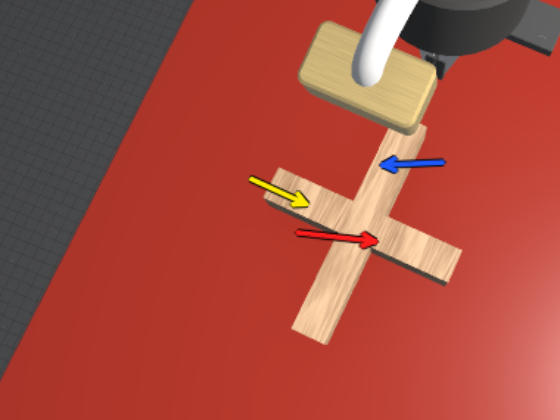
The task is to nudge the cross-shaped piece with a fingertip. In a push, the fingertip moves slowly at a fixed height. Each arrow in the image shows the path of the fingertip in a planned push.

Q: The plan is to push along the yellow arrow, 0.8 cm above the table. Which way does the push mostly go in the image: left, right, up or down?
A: right

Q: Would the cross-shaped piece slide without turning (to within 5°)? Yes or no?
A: Yes
